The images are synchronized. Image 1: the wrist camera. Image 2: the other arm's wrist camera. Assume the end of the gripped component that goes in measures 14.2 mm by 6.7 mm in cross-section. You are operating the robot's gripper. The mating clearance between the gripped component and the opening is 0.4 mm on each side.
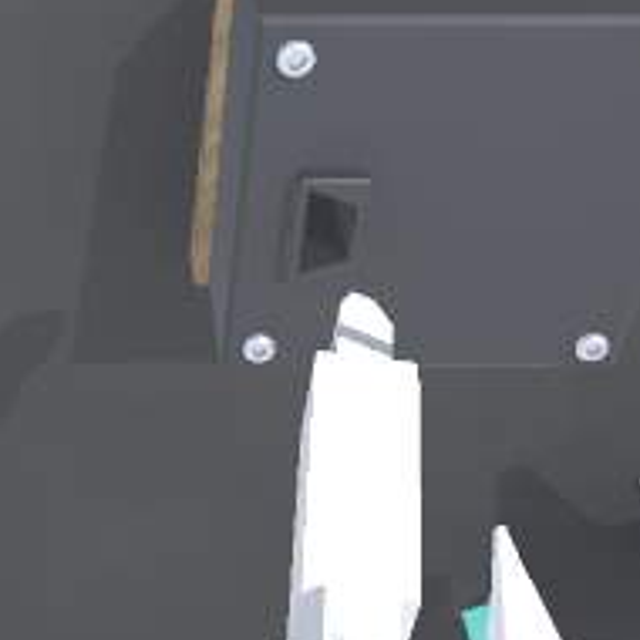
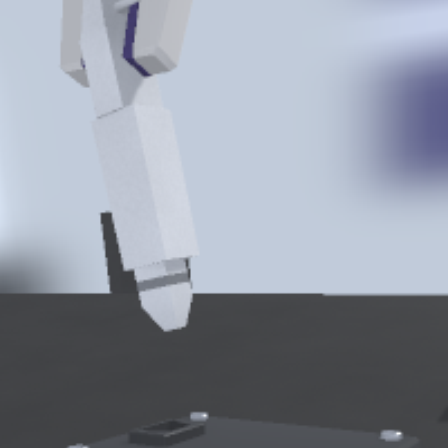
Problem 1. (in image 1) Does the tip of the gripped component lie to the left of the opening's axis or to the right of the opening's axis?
Right
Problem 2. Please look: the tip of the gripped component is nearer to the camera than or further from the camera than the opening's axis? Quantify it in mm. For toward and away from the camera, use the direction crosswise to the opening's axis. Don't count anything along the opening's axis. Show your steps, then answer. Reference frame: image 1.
Image 1: leading end at (360, 309), opening at (328, 233)
Image 2: leading end at (176, 328), opening at (167, 426)
Let g be the gap along the axis, d the offset away from image 1's camera, and s the offset to the right in image 1
s ≈ 1.4 mm
In image 1 it looks 10.5 mm out along the axis: 0.61 g + 0.79 d = 10.5
In image 2 it looks 23.0 mm out along the axis: 0.98 g - 0.18 d - 0.04 s = 23.0
Solving: g = 22.7 mm, d = -4.3 mm
Final answer: Nearer, 4.3 mm
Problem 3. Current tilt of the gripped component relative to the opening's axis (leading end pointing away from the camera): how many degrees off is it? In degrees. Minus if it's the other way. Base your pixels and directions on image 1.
-2
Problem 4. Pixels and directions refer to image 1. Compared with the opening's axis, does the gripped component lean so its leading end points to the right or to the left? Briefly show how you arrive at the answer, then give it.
Leading end at (360, 309)
30 mm back along its center line: (354, 496)
If it were straight, that would be at (408, 482)
The difference has a component of 55.4 px to the left
At about 9.13 px/mm, that's 55.4 / 9.13 = 6.1 mm
Its rear end leans asin(6.1 / 30) = 12° that way, so its leading end points to the right
Final answer: Right
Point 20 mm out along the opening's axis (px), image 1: (352, 322)
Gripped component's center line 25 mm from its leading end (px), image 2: (153, 219)
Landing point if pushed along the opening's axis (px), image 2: (177, 423)
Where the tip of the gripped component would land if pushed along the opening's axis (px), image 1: (331, 208)
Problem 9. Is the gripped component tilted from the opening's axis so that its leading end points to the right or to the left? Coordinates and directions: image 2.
Right
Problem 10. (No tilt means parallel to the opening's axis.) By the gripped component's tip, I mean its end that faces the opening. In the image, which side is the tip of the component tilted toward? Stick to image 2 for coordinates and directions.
Right
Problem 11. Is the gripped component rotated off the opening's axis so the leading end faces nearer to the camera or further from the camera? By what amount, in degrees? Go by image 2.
Nearer, 1°
